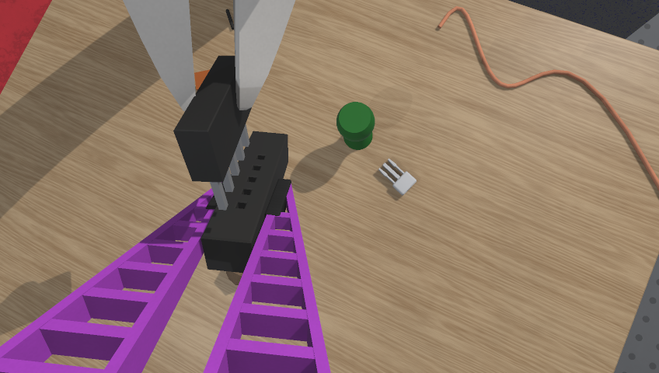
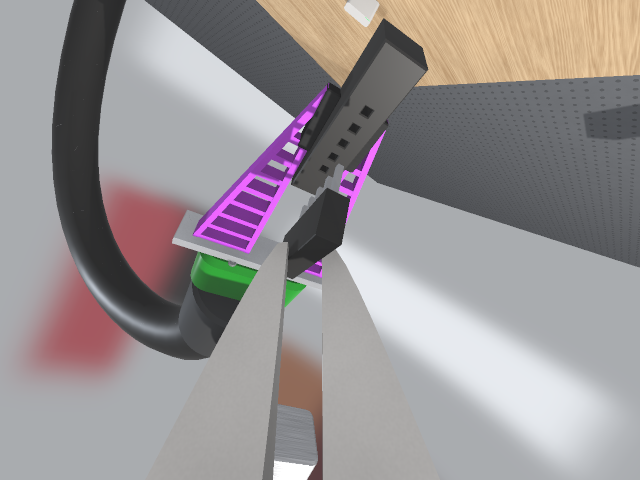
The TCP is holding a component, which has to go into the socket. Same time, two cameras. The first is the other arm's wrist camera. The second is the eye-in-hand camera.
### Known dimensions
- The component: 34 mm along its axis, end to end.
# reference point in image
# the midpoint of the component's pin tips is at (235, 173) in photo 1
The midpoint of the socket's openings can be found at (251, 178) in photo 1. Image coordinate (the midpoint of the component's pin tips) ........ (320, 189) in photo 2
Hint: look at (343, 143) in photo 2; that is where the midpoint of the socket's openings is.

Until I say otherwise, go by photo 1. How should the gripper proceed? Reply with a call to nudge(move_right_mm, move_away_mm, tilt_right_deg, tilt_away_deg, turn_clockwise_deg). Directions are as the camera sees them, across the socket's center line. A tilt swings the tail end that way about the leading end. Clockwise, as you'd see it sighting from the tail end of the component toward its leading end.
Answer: nudge(5.6, 13.9, 5, 5, 1)
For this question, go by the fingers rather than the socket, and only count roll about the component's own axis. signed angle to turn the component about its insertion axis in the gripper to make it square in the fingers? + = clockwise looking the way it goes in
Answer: -27°
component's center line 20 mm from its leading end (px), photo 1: (223, 127)
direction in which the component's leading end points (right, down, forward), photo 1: [0.01, 0.72, 0.70]
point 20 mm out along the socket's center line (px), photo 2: (340, 178)
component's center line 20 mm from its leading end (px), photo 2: (310, 228)
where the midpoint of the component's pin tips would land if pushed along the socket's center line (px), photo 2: (323, 167)
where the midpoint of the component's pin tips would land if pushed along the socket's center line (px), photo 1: (239, 202)
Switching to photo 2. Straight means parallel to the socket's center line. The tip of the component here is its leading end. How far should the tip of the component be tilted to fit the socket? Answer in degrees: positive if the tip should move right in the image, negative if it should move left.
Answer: -6°
